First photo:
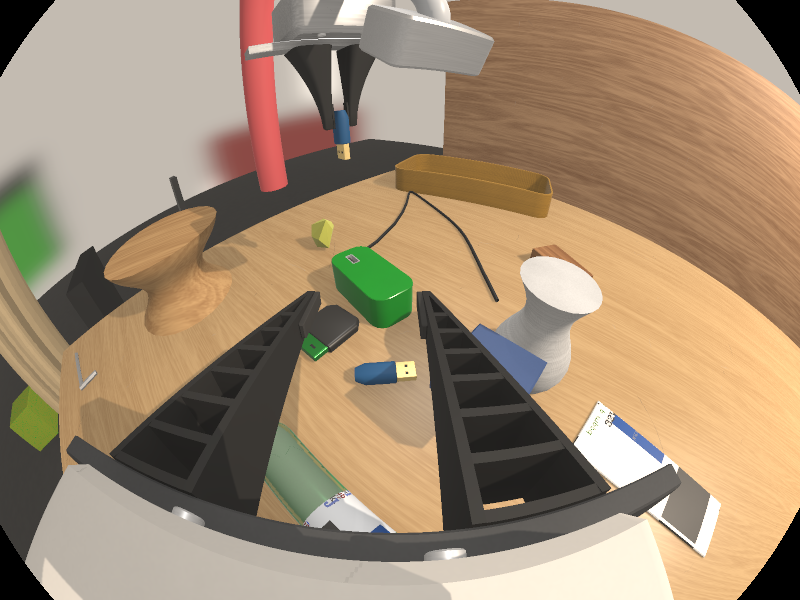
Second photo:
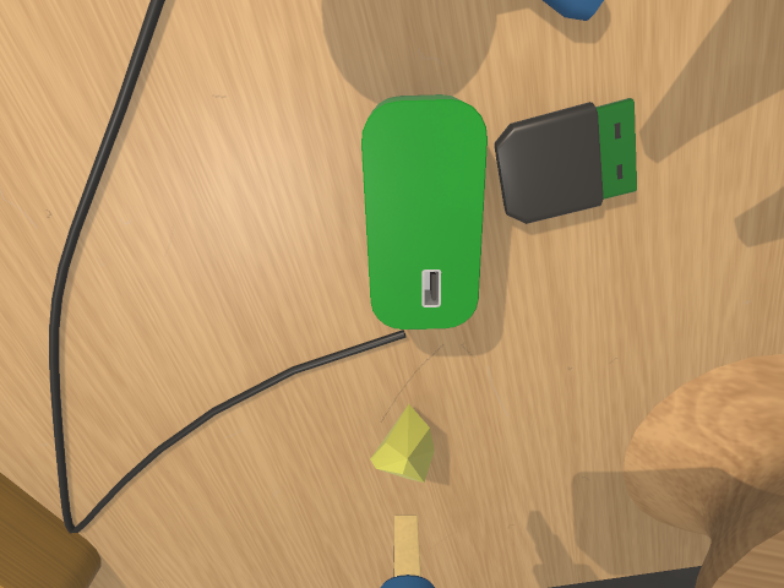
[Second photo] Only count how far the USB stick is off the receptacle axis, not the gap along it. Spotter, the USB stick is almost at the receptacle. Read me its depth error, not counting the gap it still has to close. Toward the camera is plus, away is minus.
-16.1 mm

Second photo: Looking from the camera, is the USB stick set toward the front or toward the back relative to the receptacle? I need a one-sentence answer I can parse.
It is set toward the back.

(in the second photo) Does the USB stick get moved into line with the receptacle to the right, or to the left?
right

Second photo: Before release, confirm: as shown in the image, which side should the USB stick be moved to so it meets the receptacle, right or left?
Right
